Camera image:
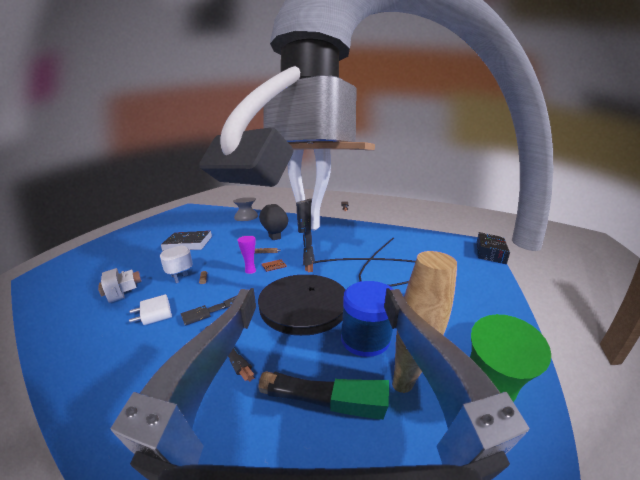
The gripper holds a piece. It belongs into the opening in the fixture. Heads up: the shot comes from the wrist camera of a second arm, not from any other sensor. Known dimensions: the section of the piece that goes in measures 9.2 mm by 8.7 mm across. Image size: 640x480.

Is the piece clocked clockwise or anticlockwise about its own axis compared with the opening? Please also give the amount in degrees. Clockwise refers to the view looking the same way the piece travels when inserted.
Can't tell exactly from this view: somewhere between 7° clockwise and 47° anticlockwise. A closer look or another angle would help.

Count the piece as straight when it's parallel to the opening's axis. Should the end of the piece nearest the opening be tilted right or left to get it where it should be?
left

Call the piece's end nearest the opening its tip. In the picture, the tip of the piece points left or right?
right

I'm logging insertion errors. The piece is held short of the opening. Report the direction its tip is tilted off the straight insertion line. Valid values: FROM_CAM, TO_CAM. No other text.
FROM_CAM

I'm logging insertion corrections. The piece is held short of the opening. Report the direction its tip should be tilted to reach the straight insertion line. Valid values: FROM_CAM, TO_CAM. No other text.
TO_CAM

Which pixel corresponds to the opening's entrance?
(311, 288)

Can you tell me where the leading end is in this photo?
(309, 270)

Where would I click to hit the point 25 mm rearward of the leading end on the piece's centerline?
(308, 250)

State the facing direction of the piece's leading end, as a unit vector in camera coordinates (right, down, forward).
[0.03, 0.90, 0.44]

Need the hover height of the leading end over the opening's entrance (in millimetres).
23

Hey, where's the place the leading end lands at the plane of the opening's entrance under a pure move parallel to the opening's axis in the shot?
(310, 288)

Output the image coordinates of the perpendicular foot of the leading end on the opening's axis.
(310, 271)
